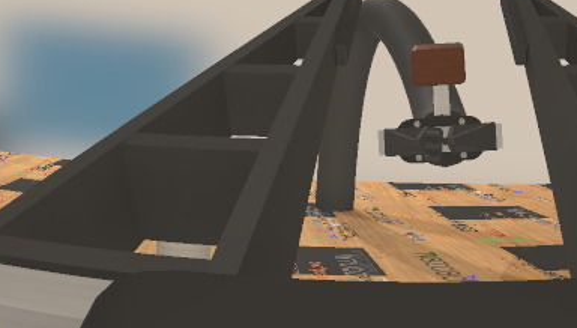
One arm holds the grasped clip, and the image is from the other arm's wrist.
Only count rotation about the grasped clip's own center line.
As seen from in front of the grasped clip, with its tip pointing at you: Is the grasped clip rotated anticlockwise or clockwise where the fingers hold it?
clockwise
